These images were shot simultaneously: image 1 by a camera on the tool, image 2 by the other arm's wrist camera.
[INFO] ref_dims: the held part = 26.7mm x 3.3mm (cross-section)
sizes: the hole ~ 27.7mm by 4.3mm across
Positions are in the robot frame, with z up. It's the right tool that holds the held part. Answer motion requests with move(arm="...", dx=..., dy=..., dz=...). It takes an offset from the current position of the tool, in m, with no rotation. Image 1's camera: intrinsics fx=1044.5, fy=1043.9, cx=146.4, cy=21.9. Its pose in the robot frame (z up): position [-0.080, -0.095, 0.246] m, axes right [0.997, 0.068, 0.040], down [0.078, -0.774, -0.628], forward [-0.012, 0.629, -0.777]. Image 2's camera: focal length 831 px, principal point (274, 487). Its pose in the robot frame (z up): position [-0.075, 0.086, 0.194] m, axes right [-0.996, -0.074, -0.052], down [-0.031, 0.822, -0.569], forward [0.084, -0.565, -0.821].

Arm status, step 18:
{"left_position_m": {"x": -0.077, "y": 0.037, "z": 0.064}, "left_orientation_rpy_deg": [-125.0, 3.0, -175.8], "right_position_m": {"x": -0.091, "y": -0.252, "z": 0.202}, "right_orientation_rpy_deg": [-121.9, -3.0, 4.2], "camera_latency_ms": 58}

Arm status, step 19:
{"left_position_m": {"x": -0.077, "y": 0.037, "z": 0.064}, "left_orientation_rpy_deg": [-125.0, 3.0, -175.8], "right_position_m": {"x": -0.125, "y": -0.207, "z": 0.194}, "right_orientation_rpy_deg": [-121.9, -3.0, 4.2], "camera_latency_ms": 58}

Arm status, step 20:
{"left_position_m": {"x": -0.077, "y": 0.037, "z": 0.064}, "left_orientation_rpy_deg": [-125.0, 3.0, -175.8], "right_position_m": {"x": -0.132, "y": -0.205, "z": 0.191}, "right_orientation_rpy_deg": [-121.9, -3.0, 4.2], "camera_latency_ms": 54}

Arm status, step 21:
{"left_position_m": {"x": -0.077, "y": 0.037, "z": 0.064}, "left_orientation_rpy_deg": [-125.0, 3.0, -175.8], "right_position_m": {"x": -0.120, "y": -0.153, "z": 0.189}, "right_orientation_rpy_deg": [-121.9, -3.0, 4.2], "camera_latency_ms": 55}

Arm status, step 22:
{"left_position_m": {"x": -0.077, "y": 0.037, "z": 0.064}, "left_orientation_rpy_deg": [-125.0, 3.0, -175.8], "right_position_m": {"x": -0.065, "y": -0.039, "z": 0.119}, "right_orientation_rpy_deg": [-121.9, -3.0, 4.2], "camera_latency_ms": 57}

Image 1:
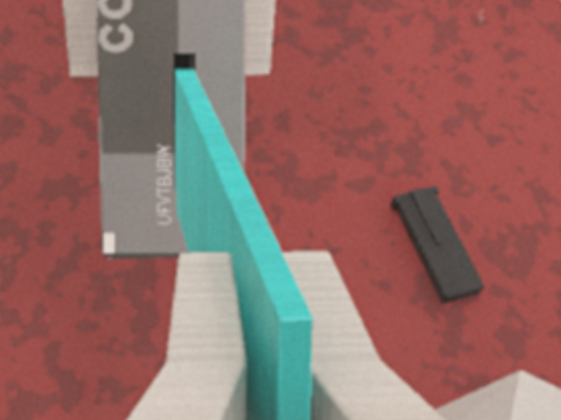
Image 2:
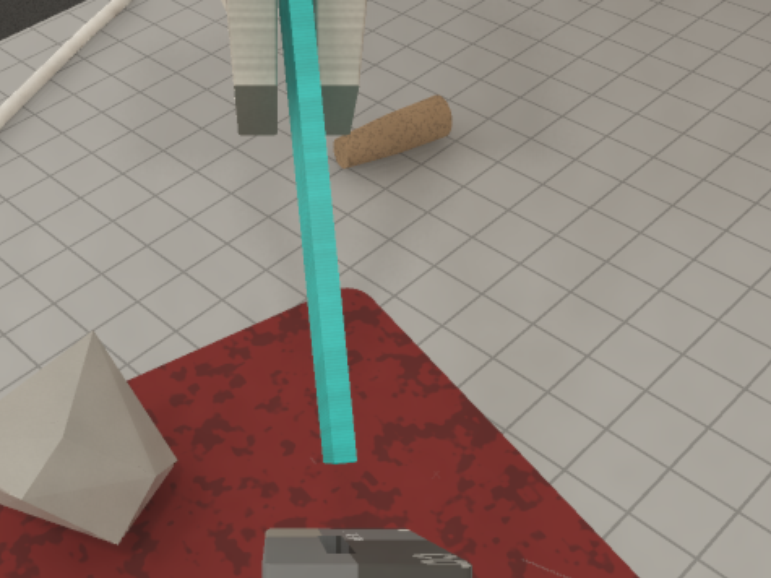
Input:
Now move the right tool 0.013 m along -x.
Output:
move(arm="right", dx=-0.013, dy=0.000, dz=0.000)
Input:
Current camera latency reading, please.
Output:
57 ms
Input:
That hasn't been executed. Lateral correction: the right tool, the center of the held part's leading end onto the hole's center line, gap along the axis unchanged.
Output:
move(arm="right", dx=0.001, dy=-0.001, dz=-0.001)
